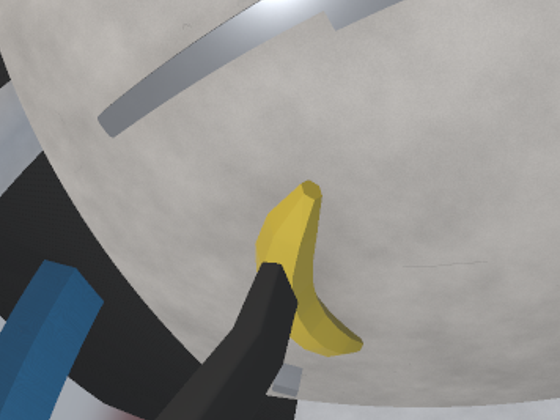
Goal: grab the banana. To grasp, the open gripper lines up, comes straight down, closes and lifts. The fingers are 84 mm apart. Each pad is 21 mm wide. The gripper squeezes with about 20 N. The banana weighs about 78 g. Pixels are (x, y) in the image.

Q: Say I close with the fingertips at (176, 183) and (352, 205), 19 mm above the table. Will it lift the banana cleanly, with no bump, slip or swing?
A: No.
